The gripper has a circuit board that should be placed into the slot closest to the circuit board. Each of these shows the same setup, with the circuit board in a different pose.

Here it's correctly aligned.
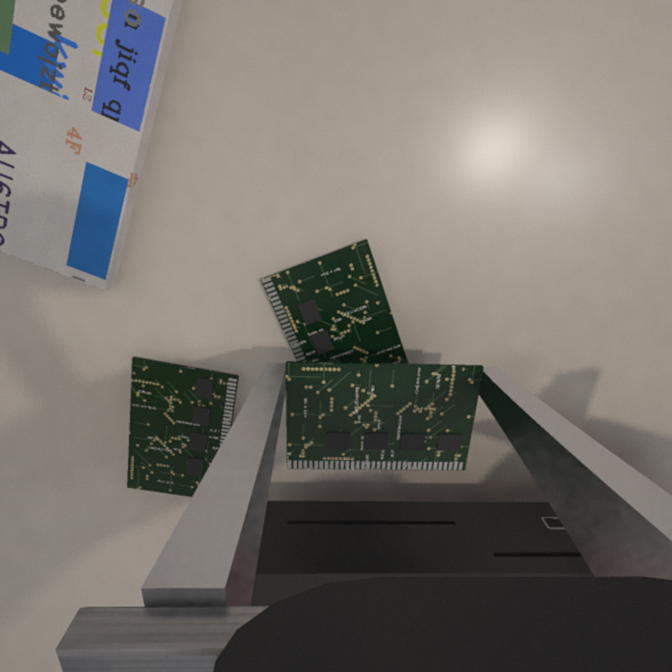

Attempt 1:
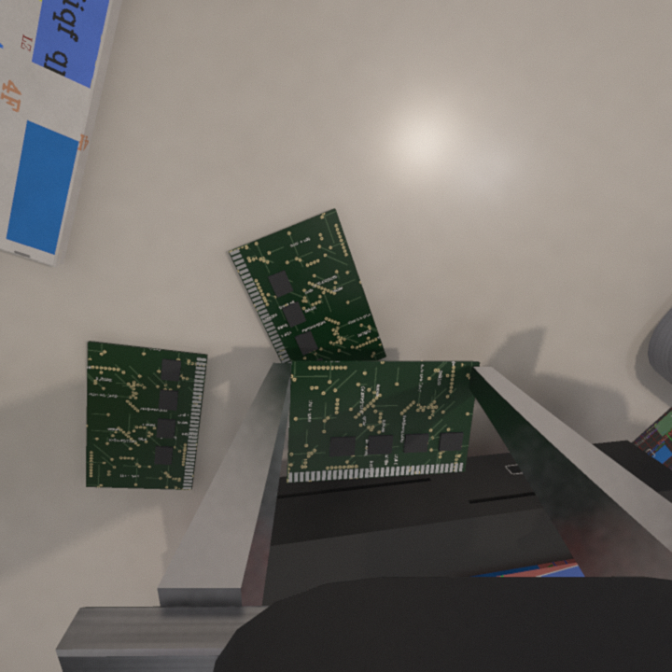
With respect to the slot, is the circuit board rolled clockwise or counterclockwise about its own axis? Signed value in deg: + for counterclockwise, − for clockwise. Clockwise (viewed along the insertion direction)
0.0
